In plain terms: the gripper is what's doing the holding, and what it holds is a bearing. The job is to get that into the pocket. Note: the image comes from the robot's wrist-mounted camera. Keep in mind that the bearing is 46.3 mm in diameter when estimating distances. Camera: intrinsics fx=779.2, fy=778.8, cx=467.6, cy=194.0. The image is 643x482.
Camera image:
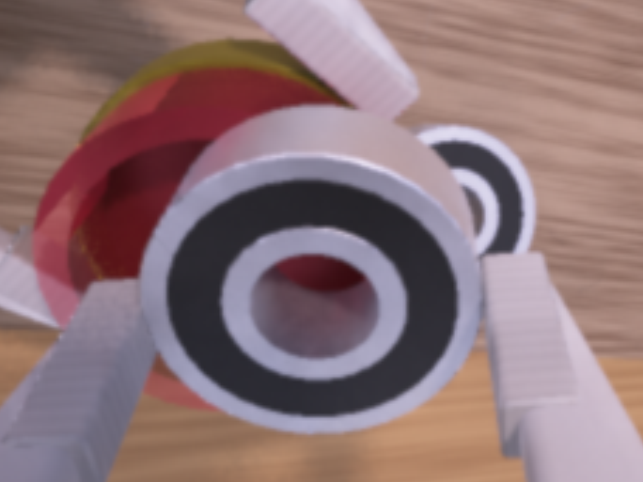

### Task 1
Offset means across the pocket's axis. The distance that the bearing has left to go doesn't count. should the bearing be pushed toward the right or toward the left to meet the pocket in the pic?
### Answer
toward the left

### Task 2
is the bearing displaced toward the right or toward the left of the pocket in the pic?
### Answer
toward the right

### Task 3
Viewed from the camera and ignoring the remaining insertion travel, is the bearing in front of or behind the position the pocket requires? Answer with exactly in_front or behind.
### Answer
in_front

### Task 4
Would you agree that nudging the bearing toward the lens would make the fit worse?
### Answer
Yes

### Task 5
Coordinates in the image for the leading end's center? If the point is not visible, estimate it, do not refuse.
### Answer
(326, 245)

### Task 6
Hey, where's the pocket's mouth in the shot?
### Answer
(223, 275)

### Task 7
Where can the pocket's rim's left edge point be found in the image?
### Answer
(68, 238)

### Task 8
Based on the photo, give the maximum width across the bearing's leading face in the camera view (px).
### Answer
301 px

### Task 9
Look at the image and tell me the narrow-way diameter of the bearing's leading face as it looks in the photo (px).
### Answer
255 px

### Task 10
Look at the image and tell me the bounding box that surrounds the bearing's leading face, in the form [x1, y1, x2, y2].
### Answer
[172, 106, 473, 361]

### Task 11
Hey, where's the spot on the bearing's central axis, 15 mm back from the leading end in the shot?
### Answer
(316, 301)

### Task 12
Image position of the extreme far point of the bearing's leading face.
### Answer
(291, 358)

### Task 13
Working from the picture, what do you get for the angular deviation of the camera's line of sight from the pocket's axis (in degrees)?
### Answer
35°

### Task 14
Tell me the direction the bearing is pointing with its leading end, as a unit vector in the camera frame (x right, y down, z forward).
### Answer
[-0.07, -0.46, 0.89]

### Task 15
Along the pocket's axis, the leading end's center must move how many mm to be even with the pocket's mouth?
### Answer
0.1 mm

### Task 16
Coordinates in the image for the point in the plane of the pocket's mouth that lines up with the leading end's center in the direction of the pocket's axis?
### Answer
(326, 244)

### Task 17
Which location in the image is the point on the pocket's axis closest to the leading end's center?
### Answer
(223, 276)
